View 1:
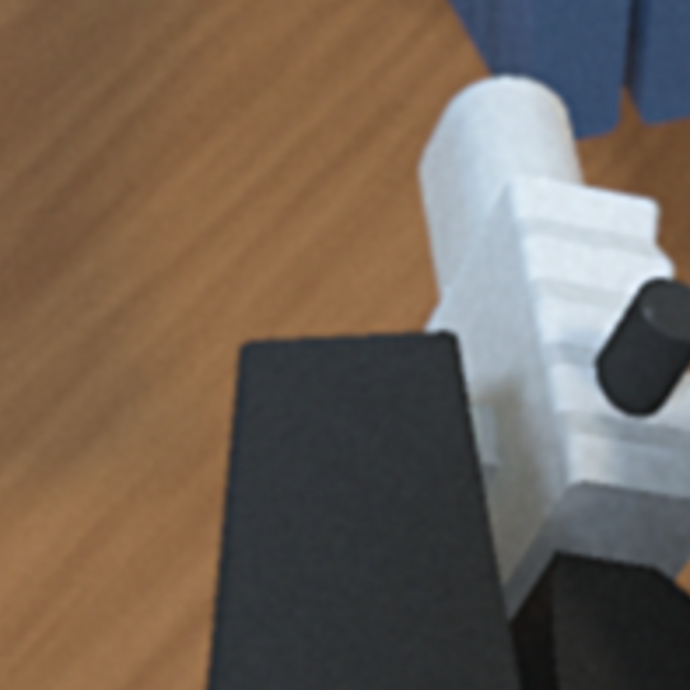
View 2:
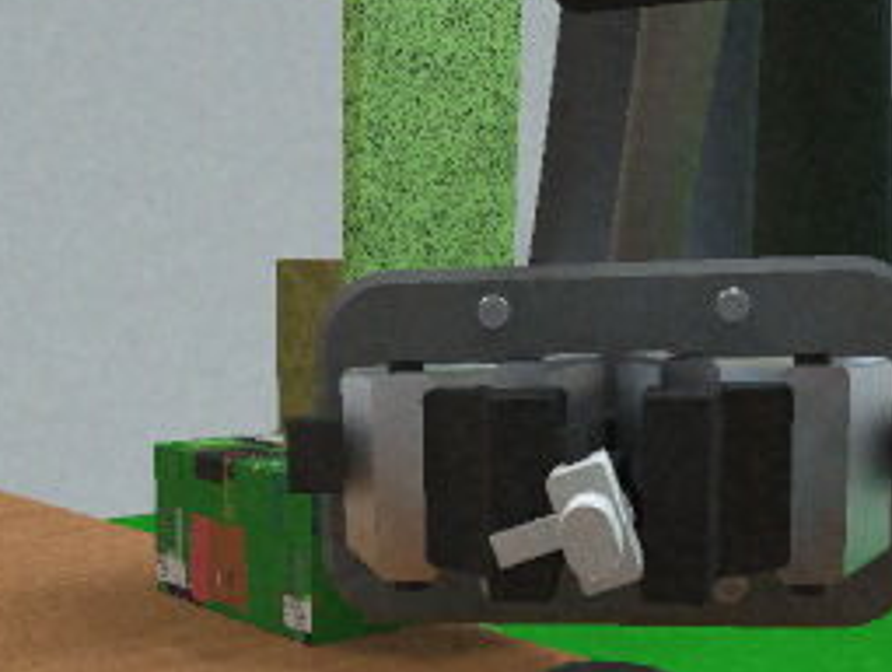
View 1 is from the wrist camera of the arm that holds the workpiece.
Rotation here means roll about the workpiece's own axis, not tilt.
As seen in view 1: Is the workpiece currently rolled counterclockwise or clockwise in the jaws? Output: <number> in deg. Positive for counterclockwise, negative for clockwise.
-19
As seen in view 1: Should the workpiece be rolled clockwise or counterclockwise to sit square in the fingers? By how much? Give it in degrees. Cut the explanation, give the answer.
19° counterclockwise
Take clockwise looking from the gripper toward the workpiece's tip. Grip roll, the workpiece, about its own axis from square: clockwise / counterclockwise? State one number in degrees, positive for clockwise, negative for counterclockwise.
19
